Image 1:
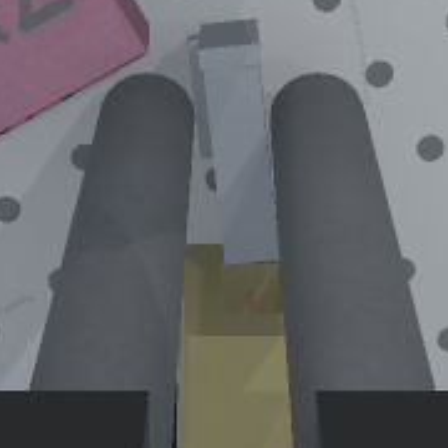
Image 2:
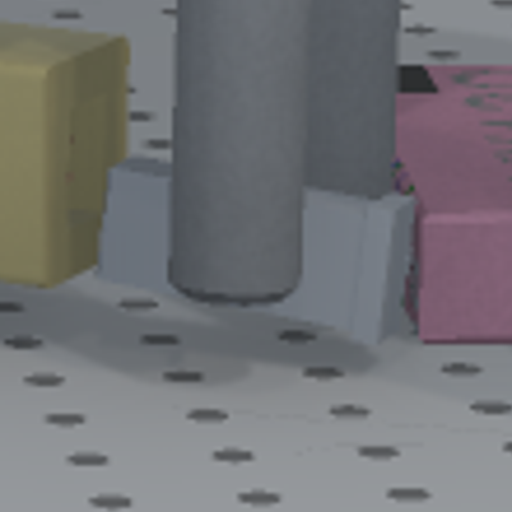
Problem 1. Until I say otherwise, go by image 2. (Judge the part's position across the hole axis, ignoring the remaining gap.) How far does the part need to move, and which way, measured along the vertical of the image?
4.0 mm toward the top
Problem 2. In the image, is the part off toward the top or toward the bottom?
Bottom
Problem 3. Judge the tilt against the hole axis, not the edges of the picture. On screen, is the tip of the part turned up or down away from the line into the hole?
up
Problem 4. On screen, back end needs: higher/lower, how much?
Higher, 3°
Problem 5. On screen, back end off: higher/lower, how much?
Lower, 3°
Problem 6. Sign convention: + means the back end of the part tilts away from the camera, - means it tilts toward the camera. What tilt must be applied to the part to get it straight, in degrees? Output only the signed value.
-9
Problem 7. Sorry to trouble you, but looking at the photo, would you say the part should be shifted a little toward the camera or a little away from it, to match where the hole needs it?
toward
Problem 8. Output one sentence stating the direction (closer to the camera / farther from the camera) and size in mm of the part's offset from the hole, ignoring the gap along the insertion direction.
The part is 1.0 mm farther from the camera.
